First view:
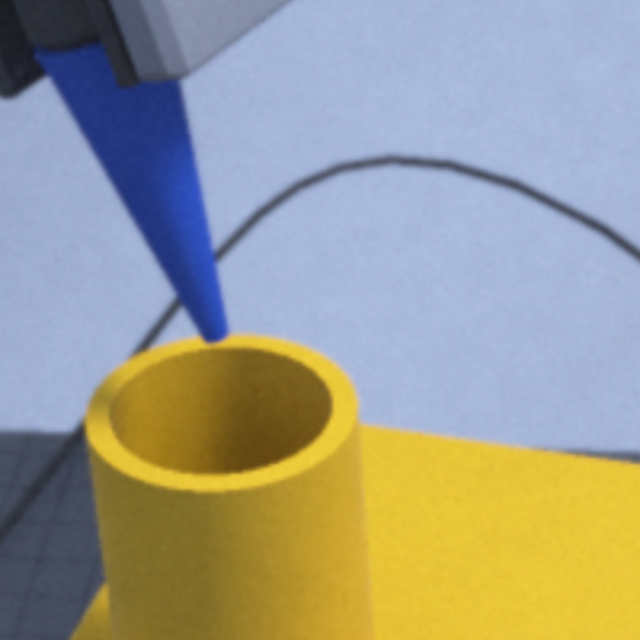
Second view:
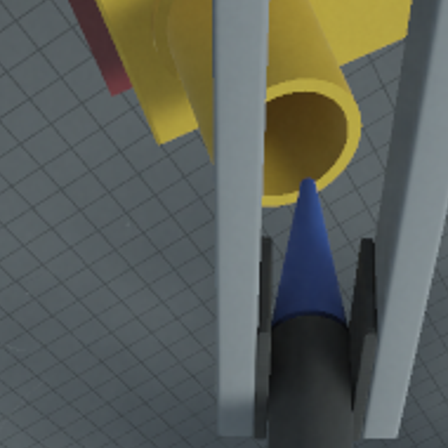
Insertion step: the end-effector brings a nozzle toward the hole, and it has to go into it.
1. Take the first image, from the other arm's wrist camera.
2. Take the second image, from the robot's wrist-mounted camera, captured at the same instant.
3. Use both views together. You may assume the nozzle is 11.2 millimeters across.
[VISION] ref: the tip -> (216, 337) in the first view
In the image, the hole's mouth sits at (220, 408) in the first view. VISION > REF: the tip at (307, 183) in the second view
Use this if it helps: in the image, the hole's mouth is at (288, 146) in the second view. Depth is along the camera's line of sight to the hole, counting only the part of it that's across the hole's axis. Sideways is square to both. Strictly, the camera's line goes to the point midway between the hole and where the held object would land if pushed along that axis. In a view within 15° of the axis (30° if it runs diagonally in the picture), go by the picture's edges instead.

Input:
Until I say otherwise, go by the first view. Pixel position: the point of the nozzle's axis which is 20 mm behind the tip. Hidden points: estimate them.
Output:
(134, 120)
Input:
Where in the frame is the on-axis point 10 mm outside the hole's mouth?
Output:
(210, 307)
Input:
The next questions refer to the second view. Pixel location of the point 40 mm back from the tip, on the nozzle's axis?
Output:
(309, 406)
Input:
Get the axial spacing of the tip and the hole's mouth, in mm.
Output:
7.6 mm
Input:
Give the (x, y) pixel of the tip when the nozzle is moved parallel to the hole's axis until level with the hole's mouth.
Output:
(293, 148)
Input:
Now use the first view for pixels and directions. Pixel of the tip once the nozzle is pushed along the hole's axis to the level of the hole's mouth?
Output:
(224, 414)
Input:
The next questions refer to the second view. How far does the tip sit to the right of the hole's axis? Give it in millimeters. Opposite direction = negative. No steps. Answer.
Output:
0.6
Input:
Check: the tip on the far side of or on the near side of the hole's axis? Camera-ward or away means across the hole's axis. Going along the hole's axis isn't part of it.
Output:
far side
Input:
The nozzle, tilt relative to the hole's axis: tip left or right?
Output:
right
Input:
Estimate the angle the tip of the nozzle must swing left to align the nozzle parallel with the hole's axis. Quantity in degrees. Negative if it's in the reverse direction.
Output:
16
